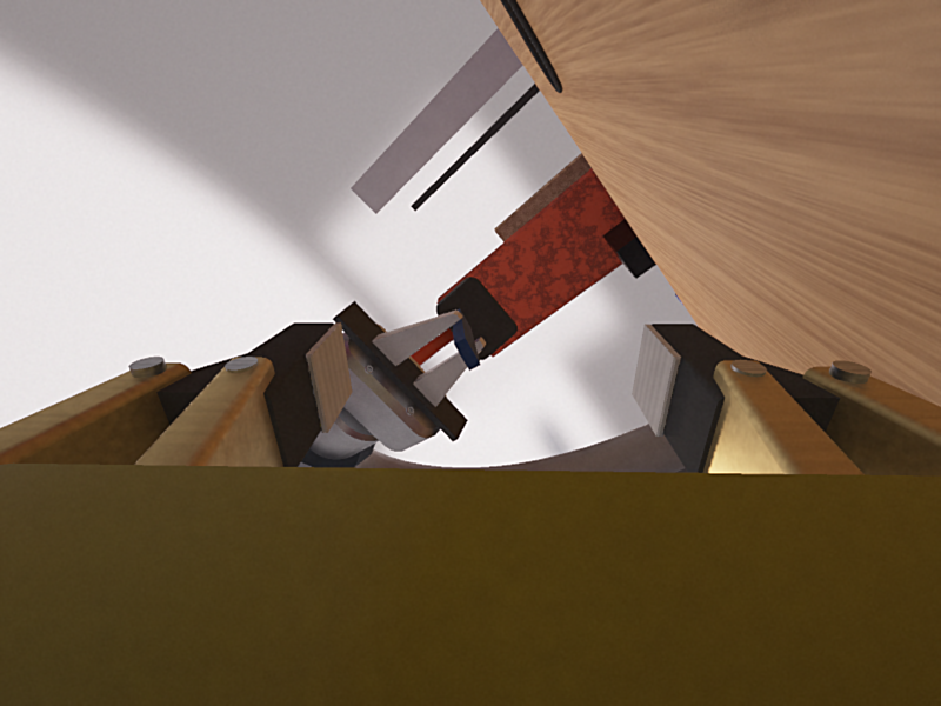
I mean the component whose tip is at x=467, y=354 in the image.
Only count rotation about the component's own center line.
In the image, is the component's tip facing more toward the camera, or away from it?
Toward
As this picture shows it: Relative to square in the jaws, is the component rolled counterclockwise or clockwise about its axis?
Clockwise
